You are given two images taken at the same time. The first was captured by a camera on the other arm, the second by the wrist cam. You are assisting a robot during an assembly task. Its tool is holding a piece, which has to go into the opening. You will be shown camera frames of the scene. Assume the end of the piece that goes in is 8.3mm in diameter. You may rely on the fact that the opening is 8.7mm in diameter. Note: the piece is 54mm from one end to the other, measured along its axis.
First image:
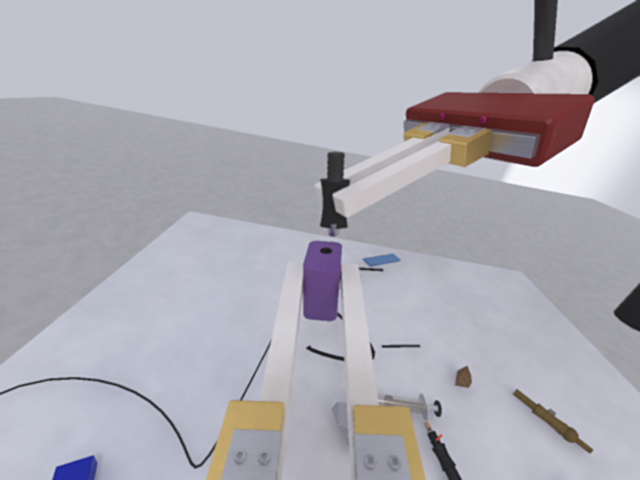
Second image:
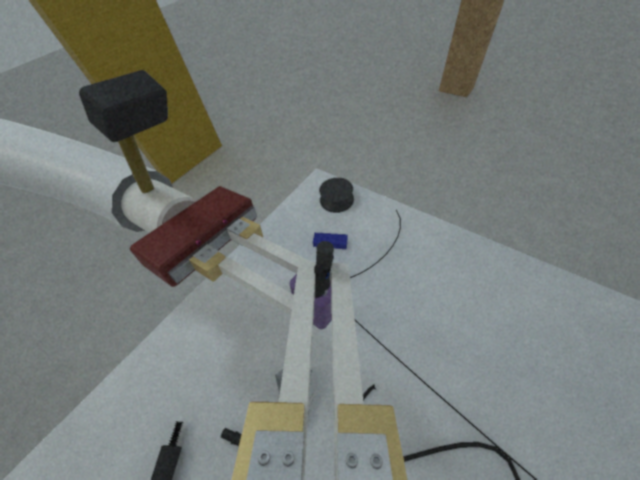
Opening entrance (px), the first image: [326, 250]
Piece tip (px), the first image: [333, 234]
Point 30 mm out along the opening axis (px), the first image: [327, 209]
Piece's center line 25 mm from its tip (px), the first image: [334, 199]
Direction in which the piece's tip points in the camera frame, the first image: [-0.01, 0.89, 0.45]
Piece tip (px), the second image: [321, 293]
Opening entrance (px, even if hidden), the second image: [317, 290]
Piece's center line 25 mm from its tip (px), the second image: [323, 274]
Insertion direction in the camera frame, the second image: [0.00, 0.66, 0.75]
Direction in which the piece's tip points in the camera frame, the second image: [-0.04, 0.66, 0.75]
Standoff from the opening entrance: 9 mm
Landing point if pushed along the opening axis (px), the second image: [321, 299]
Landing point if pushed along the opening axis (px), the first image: [332, 246]
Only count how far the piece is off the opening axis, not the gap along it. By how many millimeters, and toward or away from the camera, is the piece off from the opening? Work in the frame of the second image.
8 mm toward the camera.
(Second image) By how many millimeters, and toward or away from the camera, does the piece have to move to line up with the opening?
8 mm away from the camera.
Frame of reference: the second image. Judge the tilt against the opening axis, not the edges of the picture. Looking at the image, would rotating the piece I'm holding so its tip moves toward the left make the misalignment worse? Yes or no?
Yes
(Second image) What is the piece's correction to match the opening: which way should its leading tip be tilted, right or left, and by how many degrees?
Right, 2.0 degrees
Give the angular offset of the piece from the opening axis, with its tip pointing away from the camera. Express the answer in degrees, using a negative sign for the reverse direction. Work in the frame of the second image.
-0.1
